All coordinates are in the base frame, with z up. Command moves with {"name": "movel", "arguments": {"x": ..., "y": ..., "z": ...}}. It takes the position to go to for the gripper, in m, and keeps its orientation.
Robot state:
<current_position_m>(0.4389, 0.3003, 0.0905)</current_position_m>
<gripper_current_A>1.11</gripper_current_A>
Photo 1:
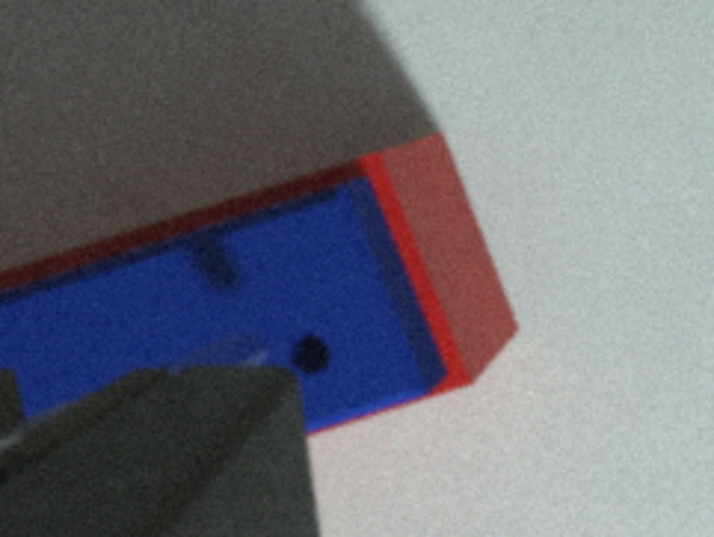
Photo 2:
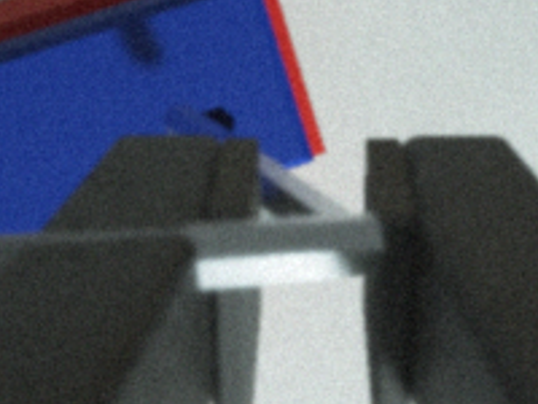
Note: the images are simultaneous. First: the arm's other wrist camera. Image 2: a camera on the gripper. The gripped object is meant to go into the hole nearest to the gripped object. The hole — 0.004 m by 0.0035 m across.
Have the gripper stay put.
{"name": "movel", "arguments": {"x": 0.4389, "y": 0.3003, "z": 0.0905}}
